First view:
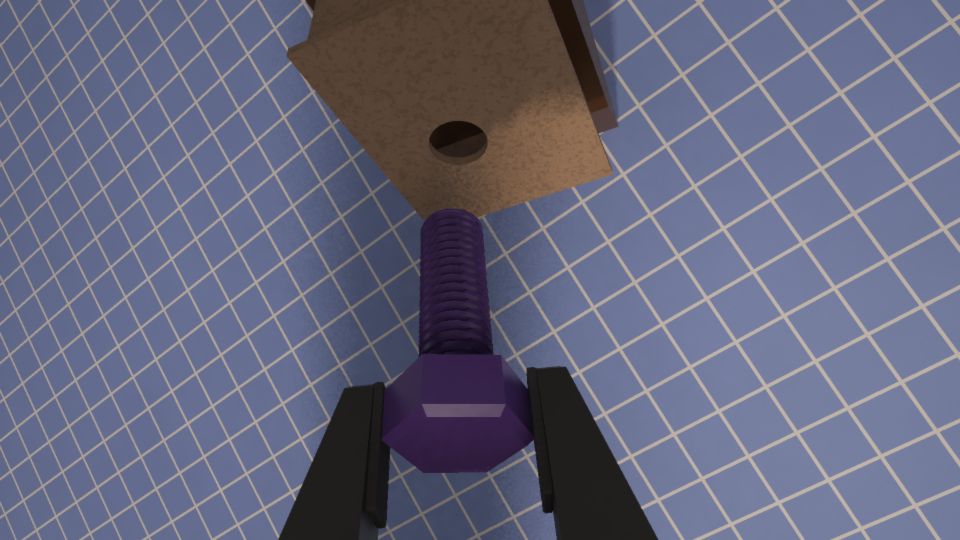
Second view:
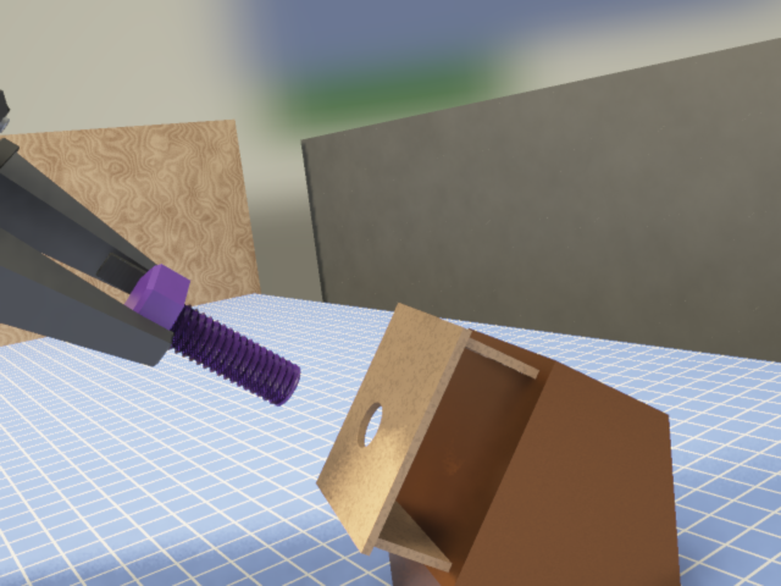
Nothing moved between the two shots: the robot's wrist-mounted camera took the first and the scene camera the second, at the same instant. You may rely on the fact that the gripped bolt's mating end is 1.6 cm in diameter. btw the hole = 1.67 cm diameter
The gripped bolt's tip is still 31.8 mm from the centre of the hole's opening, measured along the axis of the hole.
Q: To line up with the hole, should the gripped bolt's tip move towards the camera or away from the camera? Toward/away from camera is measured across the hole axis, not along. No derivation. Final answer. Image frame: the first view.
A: Away
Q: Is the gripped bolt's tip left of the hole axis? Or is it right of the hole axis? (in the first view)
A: Left
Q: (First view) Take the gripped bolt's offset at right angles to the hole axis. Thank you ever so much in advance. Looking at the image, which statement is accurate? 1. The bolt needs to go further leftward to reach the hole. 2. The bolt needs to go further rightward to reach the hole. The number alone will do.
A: 2
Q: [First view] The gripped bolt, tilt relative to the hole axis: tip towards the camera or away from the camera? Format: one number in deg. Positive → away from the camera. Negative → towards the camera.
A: 8
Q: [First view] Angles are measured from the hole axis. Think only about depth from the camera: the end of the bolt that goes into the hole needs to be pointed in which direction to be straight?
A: Toward the camera
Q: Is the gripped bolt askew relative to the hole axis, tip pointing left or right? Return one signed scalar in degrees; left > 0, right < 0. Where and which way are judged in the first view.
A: 1
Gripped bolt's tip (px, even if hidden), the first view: [451, 230]
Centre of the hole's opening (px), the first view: [458, 143]
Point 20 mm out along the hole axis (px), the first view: [459, 196]
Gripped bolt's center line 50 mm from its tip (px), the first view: [458, 407]
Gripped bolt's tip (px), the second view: [288, 386]
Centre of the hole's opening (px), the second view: [369, 424]
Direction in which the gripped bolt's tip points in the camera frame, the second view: [0.77, 0.50, 0.40]
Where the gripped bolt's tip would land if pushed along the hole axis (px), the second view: [370, 419]
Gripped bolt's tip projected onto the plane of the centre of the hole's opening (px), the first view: [451, 141]
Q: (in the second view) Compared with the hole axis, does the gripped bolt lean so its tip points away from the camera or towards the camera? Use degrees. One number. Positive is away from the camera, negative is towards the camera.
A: 5
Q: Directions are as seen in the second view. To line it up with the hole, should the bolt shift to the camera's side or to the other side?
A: the camera's side
